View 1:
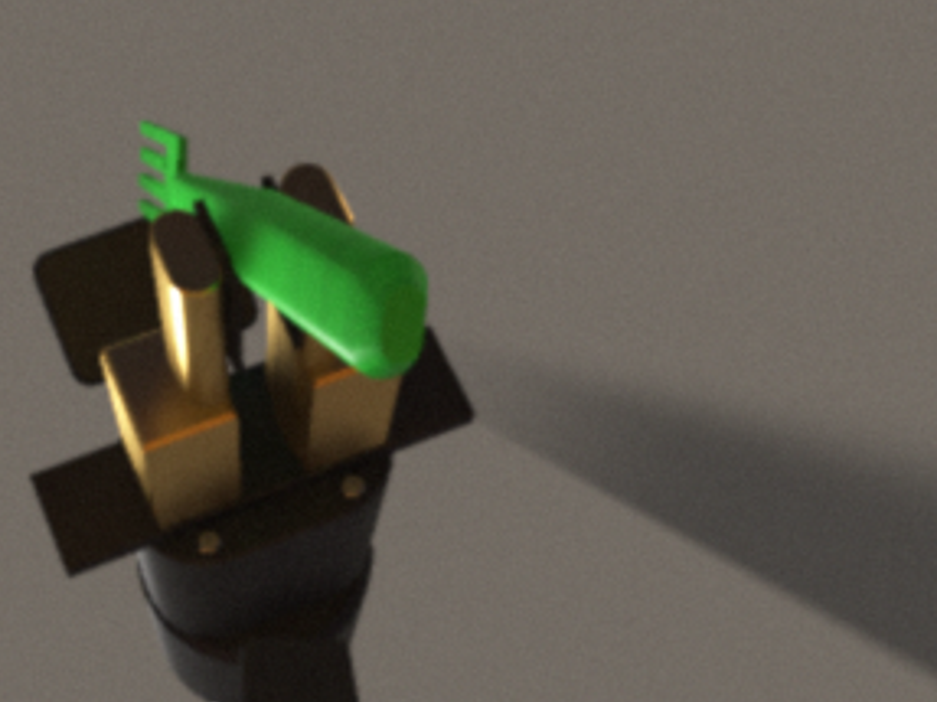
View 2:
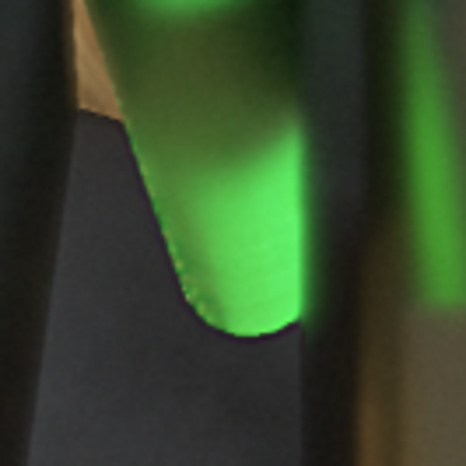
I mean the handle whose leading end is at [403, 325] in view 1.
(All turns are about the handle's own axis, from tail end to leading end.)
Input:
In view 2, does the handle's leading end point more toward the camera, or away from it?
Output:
away
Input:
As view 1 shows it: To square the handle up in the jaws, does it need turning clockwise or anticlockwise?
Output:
anticlockwise
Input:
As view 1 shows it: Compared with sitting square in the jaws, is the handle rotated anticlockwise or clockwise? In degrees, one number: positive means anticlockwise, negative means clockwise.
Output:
-20.2
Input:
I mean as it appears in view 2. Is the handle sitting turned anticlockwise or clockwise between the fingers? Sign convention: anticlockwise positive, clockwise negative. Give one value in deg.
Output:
20.2
